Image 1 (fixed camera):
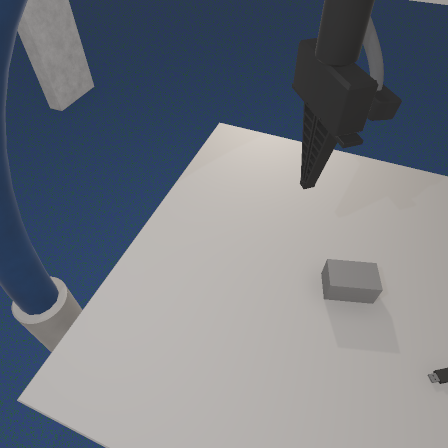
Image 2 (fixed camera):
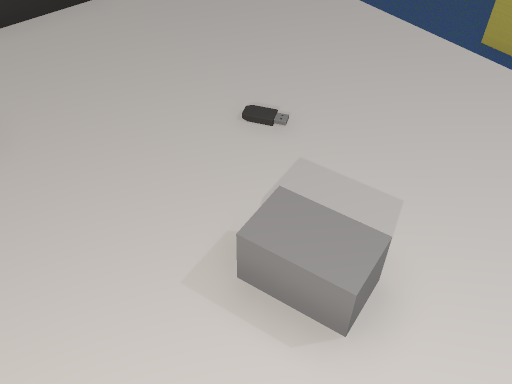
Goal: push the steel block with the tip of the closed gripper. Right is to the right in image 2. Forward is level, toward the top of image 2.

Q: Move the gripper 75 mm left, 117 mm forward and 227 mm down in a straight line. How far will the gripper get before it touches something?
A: About 190 mm
